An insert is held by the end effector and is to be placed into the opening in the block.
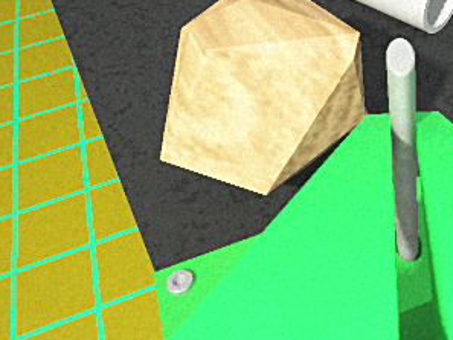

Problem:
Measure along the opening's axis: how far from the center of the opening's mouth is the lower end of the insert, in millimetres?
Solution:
0.2 mm
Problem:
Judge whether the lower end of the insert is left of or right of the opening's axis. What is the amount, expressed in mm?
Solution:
Right, 0.4 mm
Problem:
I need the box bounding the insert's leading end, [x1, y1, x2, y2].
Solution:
[397, 226, 418, 262]
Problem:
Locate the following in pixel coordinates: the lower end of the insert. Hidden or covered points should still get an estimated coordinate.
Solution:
[407, 244]
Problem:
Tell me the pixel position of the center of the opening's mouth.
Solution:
[405, 239]
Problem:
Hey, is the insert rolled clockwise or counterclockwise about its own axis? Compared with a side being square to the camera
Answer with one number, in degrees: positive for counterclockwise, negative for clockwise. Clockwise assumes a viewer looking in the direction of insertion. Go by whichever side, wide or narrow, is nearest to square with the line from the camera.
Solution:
1
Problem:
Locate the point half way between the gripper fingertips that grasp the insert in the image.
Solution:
[402, 124]
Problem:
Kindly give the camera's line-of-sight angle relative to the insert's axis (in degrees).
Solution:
32 degrees
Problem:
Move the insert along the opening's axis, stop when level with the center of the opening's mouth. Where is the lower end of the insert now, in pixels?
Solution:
[407, 244]
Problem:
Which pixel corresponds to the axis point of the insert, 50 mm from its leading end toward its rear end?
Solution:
[401, 93]
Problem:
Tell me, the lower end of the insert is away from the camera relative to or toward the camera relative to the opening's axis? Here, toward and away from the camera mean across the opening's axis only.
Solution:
Toward
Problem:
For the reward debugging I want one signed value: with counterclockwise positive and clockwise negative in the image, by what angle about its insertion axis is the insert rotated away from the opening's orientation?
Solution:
-21°
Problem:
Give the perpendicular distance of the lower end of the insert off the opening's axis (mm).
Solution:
1.4 mm
